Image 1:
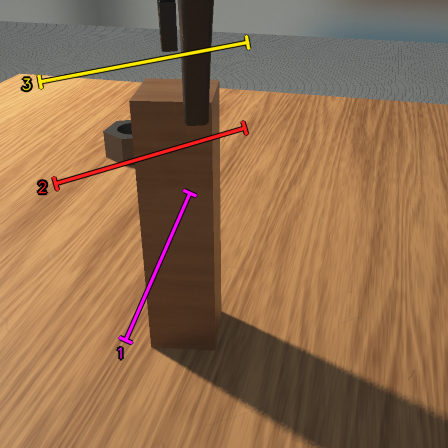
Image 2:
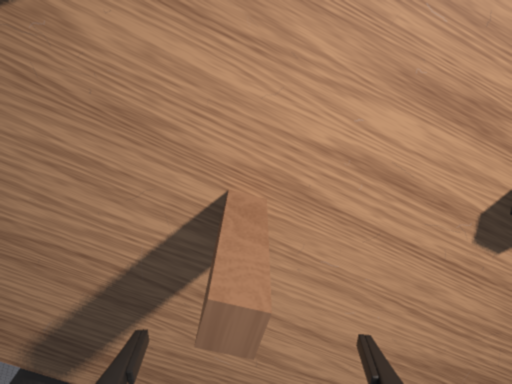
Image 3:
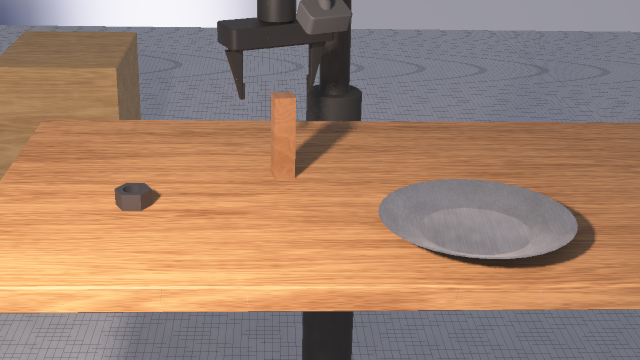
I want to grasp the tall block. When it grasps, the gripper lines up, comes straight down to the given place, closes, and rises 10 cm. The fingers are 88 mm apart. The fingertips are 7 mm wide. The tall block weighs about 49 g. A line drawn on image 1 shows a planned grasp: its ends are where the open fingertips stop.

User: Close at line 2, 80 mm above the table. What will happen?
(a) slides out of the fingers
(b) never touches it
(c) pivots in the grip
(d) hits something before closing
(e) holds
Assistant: a
